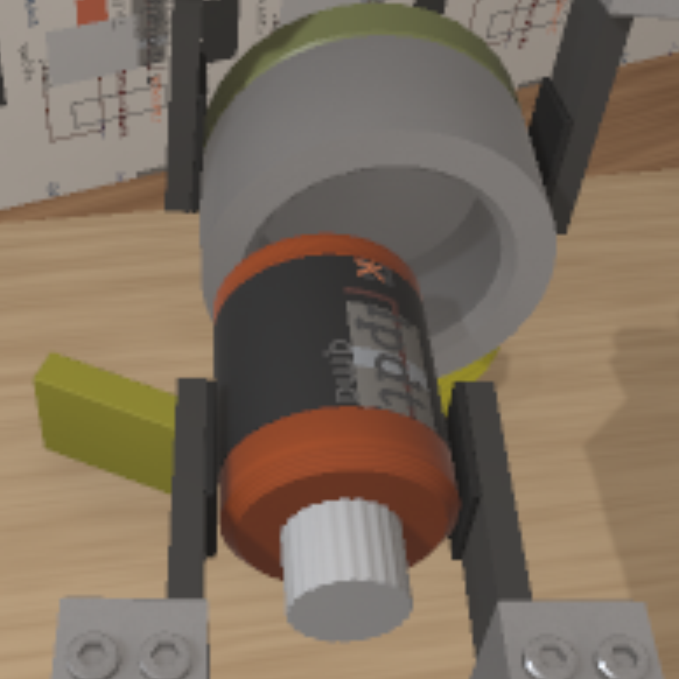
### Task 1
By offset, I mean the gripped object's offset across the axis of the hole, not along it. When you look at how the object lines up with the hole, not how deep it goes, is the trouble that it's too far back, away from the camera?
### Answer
Yes
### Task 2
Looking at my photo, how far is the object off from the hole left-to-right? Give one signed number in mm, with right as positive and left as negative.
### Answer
-10 mm
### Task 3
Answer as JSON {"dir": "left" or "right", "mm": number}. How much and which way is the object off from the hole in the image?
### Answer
{"dir": "left", "mm": 10}
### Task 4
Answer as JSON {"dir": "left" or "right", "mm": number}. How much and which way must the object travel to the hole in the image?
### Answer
{"dir": "right", "mm": 10}
